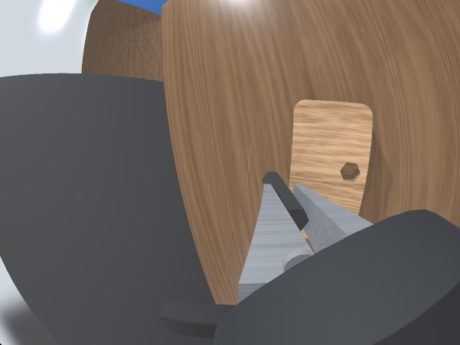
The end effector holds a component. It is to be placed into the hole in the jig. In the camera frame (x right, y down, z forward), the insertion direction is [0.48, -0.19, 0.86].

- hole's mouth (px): (350, 172)
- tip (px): (271, 179)
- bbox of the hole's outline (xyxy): [340, 162, 360, 182]
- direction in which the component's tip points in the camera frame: [-0.03, -0.25, 0.97]
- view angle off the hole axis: 12.9°

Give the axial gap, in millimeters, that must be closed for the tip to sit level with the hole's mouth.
Unclear from nearly end-on: probably 3 to 17 mm. A look from the side would settle it.
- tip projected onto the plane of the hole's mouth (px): (273, 178)

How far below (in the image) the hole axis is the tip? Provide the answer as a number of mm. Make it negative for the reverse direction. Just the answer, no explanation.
+11.0

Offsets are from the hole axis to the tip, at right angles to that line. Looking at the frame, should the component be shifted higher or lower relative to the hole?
Higher

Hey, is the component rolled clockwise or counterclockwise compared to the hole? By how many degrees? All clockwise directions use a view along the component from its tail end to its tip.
0.0°

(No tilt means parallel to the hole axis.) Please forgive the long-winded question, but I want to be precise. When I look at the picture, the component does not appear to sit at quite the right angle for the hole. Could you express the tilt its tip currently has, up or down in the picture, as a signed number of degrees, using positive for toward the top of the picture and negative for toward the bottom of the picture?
+2.0°

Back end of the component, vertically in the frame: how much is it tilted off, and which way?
2.0°, down
